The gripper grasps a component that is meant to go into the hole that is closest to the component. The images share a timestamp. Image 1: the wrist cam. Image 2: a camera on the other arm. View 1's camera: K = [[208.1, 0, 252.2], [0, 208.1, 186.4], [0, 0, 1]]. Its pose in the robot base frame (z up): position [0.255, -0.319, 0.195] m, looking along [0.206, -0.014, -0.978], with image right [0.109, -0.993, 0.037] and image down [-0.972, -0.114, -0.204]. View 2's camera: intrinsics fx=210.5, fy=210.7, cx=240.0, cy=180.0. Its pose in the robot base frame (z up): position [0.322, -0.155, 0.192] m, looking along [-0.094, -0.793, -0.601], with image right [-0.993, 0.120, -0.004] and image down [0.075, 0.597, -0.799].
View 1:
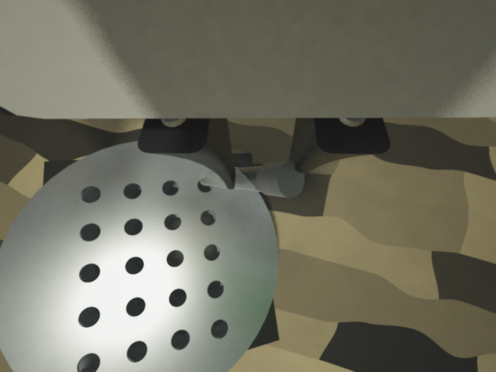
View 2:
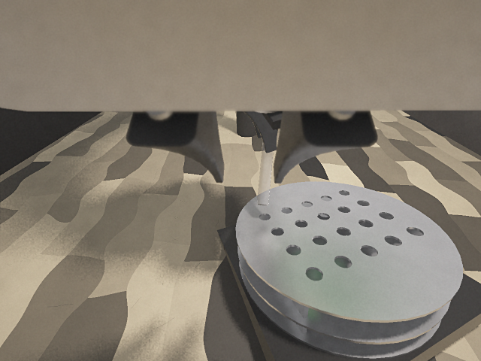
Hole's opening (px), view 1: (205, 185)
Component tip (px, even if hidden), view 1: (206, 177)
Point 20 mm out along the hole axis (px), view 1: (206, 177)
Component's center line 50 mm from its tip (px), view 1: (245, 178)
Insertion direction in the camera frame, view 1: [-0.25, 0.23, 0.94]
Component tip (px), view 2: (262, 204)
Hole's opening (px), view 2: (264, 216)
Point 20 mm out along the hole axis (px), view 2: (264, 198)
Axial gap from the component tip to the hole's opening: 13.7 mm
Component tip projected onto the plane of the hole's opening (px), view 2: (263, 217)
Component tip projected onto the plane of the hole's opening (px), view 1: (205, 183)
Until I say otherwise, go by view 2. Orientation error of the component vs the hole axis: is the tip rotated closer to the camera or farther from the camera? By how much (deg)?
Closer, 23°
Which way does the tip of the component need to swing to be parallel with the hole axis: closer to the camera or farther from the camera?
Farther
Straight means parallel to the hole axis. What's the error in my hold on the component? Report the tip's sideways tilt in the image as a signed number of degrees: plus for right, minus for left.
-8°
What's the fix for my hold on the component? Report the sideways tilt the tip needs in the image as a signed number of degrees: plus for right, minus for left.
8°
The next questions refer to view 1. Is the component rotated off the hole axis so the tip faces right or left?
Left
